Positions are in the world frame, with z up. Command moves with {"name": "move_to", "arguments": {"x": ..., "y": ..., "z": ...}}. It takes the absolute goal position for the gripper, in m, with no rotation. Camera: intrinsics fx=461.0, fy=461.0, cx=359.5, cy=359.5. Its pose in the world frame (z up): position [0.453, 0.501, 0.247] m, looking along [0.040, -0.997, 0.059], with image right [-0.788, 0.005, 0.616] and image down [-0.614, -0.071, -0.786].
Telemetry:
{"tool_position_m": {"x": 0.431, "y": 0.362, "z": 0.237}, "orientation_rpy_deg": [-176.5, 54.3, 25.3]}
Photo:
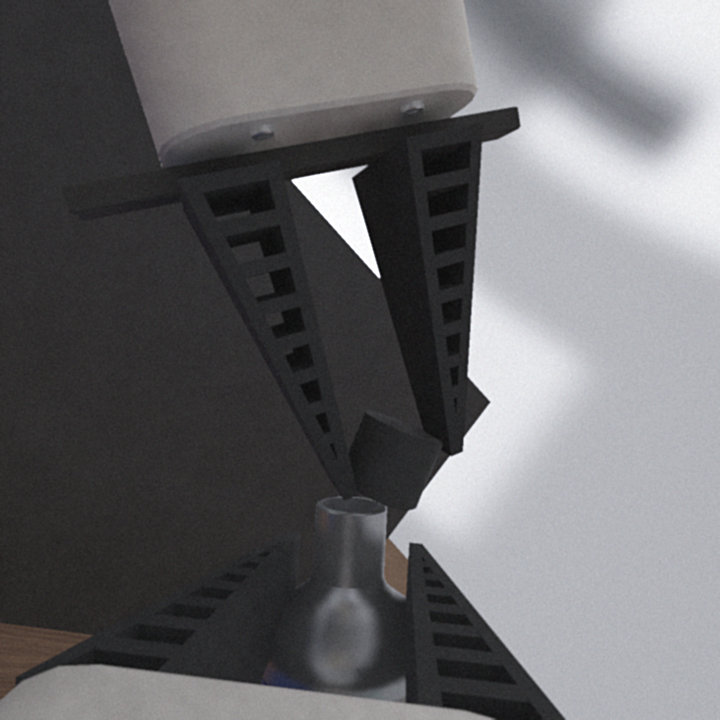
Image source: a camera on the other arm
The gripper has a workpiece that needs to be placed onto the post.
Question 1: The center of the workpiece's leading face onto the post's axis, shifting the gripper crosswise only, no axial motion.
{"name": "move_to", "arguments": {"x": 0.437, "y": 0.364, "z": 0.233}}
